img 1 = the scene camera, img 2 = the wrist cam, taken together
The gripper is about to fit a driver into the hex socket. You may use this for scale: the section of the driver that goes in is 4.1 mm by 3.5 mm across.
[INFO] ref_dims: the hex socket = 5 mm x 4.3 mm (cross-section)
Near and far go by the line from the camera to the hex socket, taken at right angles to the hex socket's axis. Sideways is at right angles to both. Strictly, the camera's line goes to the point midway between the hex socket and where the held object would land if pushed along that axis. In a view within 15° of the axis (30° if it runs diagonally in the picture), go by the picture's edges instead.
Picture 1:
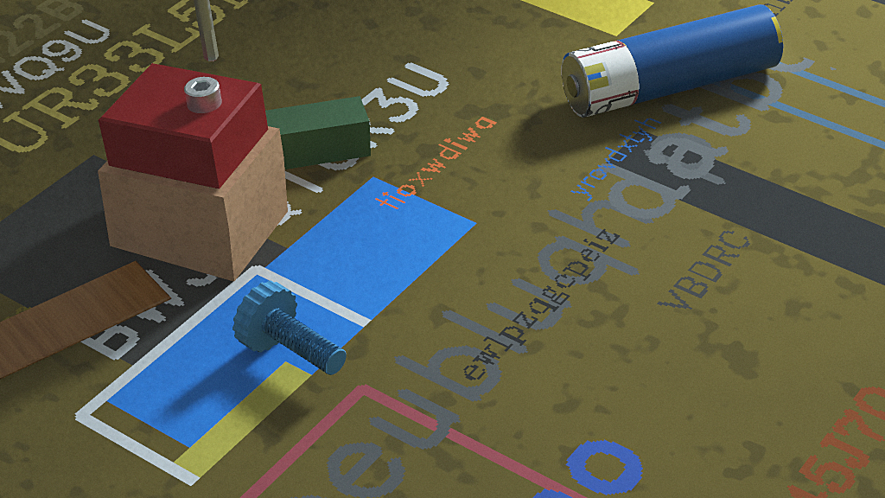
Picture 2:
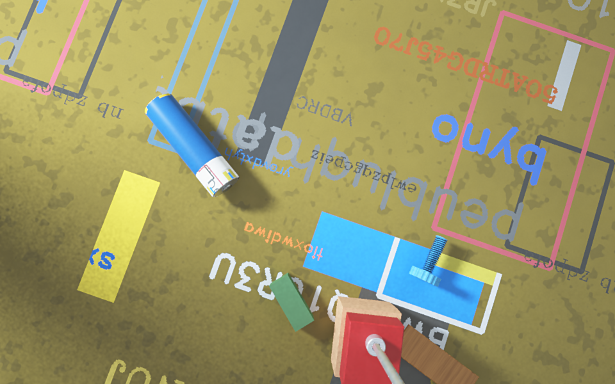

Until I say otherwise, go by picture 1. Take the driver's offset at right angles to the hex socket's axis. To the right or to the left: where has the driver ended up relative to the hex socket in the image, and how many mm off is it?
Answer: To the right, 4.1 mm

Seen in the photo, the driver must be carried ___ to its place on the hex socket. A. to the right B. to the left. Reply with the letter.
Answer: B
